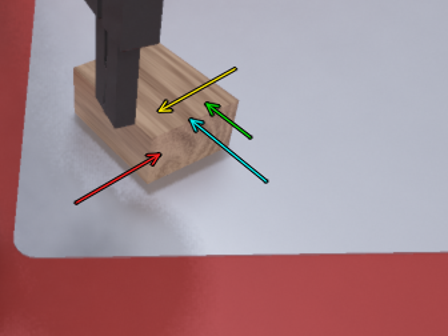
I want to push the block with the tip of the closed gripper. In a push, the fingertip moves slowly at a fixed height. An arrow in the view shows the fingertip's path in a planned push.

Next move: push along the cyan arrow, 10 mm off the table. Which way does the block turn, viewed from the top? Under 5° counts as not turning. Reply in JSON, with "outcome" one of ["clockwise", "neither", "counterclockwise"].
{"outcome": "counterclockwise"}
